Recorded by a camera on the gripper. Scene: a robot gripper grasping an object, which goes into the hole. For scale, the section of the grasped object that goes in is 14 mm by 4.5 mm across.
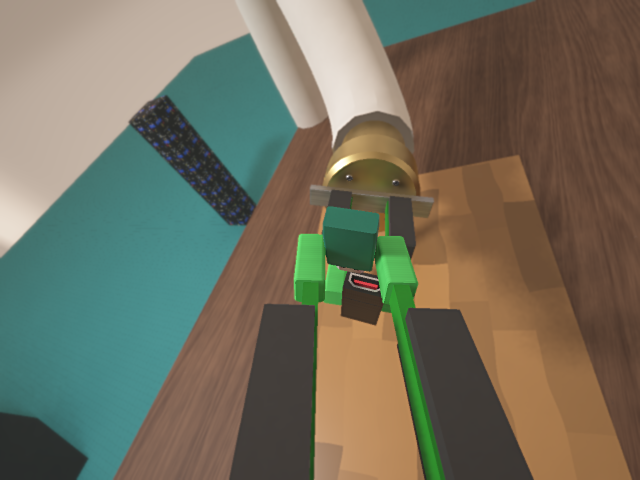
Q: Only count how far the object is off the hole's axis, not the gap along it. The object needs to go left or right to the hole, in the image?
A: Right

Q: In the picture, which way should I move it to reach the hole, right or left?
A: right

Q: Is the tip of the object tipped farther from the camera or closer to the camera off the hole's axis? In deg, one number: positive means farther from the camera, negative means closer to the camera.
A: 7
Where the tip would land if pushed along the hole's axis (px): [349, 275]
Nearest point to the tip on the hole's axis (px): [367, 274]

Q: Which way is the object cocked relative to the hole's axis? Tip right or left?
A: Right

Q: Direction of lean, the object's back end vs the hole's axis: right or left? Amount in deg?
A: Left, 2°
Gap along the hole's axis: 8 mm
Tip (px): [350, 267]
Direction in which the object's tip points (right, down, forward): [0.10, 0.48, 0.87]
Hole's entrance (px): [365, 282]
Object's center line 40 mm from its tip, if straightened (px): [356, 211]

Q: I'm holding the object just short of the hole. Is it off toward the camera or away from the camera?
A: It's off away from the camera.

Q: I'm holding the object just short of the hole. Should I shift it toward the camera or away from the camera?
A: I should shift it toward the camera.
